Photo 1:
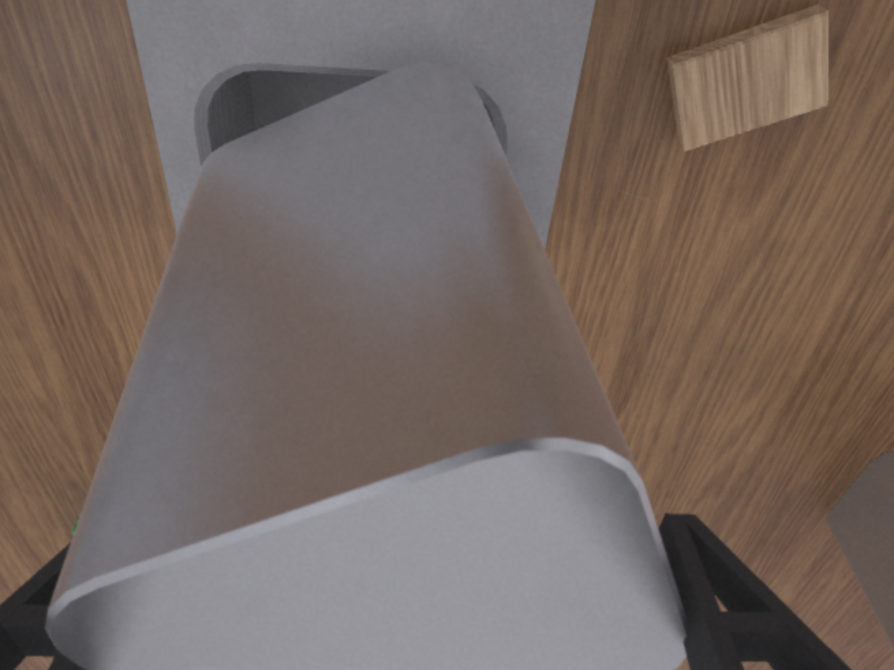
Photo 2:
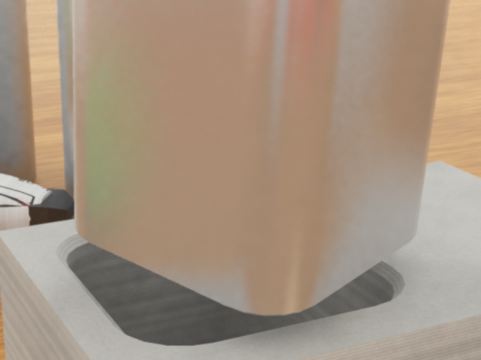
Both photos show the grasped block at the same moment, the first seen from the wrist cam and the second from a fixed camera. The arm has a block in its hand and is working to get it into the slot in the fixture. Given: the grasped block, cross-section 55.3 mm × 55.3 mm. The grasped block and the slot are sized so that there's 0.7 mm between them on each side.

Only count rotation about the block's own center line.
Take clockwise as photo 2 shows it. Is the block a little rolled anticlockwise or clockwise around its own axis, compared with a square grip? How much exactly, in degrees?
24° anticlockwise
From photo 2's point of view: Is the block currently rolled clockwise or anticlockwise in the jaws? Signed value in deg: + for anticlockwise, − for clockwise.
+24
